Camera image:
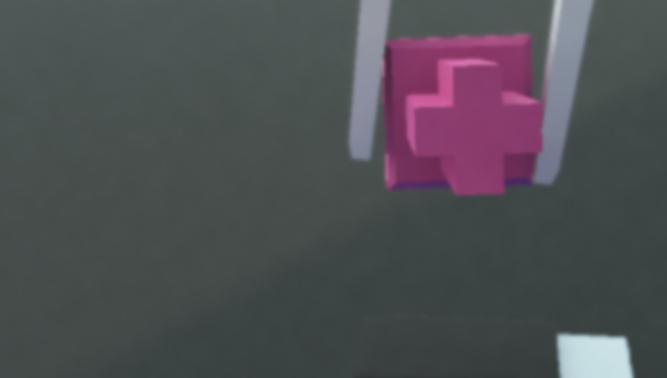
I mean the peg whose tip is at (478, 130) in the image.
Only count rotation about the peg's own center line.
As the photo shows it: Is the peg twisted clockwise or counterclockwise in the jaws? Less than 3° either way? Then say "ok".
counterclockwise
